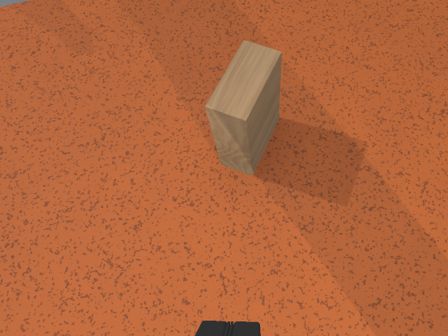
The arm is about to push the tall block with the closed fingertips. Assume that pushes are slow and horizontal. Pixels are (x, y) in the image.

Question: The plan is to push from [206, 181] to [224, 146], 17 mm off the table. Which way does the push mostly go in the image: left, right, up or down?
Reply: up

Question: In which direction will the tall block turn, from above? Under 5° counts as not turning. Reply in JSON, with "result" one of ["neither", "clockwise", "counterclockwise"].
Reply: {"result": "clockwise"}
